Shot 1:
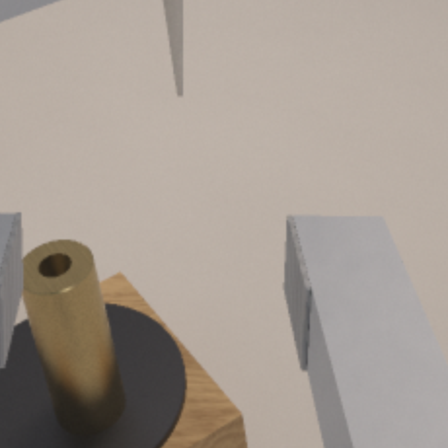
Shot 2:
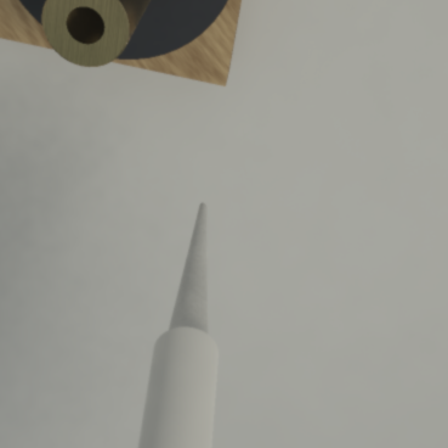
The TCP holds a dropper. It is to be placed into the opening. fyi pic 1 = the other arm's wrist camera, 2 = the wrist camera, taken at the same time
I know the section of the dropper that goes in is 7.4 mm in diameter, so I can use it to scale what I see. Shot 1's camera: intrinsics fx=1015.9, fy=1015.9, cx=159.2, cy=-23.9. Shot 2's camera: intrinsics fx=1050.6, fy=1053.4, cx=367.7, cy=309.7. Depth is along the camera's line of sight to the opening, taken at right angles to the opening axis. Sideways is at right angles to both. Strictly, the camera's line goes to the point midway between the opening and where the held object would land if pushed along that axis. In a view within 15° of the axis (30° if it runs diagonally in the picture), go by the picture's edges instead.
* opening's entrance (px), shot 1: (54, 265)
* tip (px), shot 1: (180, 94)
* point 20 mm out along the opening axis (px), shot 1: (39, 203)
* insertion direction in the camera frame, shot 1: [0.15, 0.88, 0.44]
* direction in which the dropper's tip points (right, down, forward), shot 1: [0.07, 0.88, 0.48]
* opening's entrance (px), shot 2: (85, 25)
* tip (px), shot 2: (203, 205)
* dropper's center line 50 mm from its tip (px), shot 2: (186, 353)
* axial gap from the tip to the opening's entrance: 45.0 mm
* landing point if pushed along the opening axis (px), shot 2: (220, 127)
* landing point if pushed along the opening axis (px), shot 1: (204, 242)

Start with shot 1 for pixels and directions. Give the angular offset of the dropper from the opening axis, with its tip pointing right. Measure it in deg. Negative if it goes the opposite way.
-4.1

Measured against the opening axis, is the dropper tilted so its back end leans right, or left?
right

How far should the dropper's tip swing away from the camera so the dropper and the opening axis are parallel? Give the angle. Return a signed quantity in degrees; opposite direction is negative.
-2.9

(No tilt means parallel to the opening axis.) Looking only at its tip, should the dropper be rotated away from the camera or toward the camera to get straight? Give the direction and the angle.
Toward the camera, 2.9°

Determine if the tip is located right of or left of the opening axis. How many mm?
right, 38.5 mm
